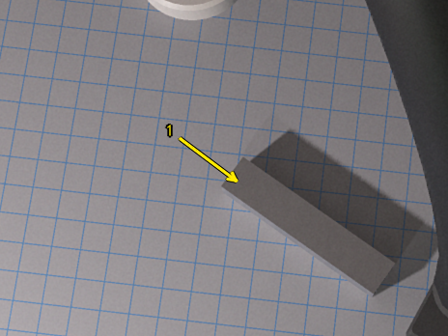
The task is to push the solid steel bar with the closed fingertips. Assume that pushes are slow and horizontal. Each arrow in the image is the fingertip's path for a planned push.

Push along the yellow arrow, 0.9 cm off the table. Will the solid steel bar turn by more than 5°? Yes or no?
No
